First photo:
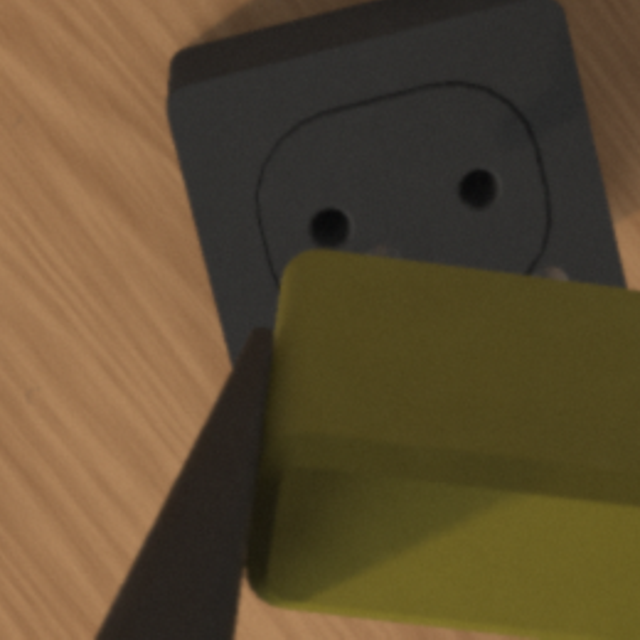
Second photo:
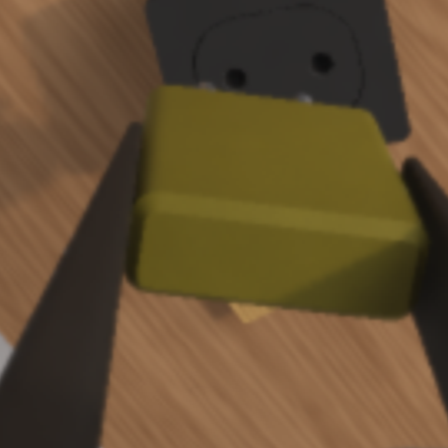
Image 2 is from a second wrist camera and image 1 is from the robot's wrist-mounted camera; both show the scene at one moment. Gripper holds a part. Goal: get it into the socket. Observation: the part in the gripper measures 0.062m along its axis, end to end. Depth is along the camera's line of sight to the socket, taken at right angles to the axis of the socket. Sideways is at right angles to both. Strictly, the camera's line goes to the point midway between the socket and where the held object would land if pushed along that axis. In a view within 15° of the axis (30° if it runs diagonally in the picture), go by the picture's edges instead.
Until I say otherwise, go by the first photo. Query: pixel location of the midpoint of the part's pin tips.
x=466, y=272
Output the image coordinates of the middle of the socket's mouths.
x=405, y=208
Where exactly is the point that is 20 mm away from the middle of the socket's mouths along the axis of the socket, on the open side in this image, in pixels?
x=427, y=248
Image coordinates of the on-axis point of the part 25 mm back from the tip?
x=480, y=364
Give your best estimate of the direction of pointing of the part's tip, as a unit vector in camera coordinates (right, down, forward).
[-0.03, -0.19, 0.98]
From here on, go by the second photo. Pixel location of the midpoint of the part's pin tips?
x=252, y=97
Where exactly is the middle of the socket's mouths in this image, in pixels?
x=277, y=72
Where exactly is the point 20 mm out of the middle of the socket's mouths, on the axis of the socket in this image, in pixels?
x=275, y=116
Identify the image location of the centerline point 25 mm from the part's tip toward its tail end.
x=260, y=150
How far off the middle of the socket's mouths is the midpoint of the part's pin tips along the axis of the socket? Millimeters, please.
18.5 mm
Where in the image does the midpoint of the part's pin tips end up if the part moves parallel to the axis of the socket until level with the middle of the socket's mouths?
x=256, y=57
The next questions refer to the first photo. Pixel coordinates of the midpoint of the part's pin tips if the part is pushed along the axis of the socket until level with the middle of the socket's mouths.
x=442, y=233
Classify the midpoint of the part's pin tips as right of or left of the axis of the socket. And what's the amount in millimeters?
Right, 2.4 mm
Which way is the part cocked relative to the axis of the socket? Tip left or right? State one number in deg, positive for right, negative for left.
8
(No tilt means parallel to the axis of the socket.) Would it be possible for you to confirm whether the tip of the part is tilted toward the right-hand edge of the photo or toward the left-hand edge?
It is tilted toward the right-hand edge.
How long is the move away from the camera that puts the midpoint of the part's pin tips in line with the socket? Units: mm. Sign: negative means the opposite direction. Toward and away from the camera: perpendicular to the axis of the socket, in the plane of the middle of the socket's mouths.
-5.1
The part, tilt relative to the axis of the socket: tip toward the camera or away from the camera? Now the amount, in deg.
Toward, 2°
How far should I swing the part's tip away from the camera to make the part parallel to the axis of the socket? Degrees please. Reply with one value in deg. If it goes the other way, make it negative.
2
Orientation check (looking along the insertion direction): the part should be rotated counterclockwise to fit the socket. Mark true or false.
True
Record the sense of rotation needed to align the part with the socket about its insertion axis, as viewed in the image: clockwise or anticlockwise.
anticlockwise
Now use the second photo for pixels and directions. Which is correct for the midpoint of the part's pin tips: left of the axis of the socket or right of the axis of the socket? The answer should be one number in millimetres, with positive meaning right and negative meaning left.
-4.8
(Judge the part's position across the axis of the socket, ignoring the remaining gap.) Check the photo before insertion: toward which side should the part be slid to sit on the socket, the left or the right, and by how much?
The right, 4.8 mm
